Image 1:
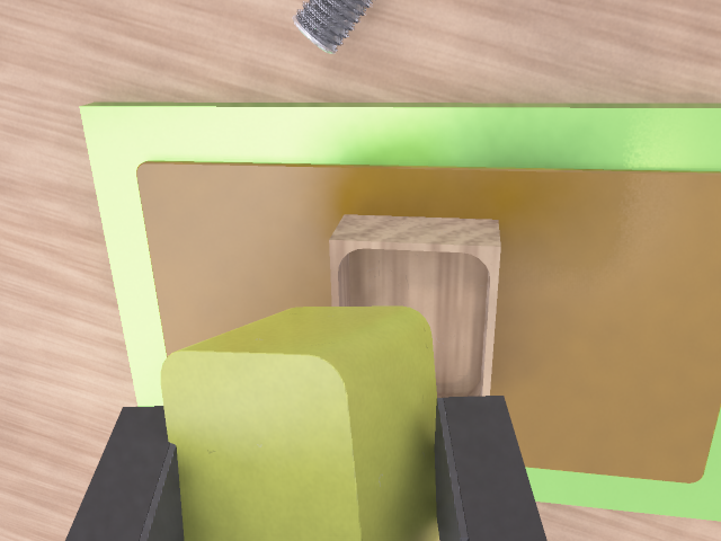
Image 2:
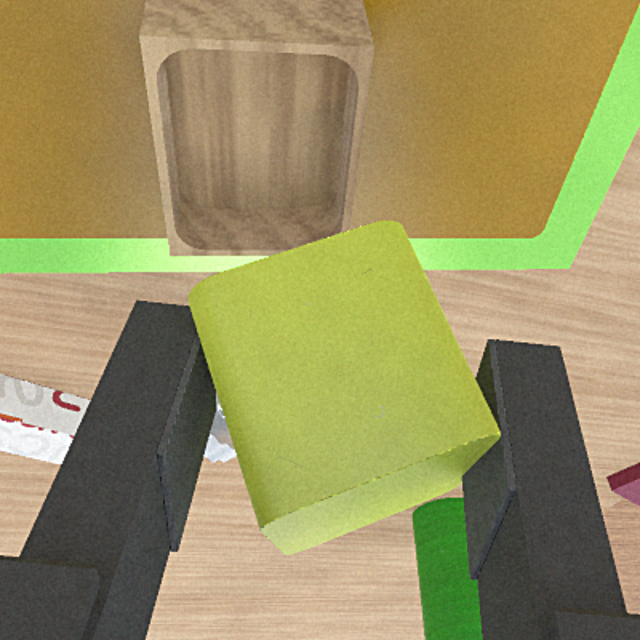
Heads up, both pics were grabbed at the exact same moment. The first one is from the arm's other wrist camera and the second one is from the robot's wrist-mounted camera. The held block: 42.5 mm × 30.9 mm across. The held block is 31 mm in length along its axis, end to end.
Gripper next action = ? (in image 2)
Tilt the held block's back end 15° left and 15° to the near side, pivoting on its leading end. Turn it 9° clockwise, as seen from its back end. Move the held block 6.2 mm left and 2.8 mm to the near side. Then push it straight in.
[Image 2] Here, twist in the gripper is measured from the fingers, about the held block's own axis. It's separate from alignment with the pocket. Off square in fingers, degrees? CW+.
-4°
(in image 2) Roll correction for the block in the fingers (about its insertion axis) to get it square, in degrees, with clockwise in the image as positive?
4°
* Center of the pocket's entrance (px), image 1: [411, 341]
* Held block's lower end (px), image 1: [359, 420]
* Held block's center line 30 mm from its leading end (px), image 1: [264, 497]
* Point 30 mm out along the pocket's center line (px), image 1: [396, 421]
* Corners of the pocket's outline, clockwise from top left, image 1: [336, 247], [492, 253], [480, 427], [343, 415]
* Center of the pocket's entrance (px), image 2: [260, 164]
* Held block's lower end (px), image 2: [305, 312]
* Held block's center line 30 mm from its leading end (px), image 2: [375, 494]
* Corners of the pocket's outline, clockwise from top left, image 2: [152, 46], [362, 56], [339, 250], [177, 250]
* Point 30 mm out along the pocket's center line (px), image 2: [264, 283]
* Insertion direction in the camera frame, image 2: [-0.12, -0.76, 0.64]
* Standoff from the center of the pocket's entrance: 34.1 mm
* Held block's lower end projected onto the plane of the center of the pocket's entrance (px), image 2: [294, 175]
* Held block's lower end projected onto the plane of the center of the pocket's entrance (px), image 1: [384, 330]
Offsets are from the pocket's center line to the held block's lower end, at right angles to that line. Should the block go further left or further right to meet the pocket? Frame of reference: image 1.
right
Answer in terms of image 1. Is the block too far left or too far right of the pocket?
left
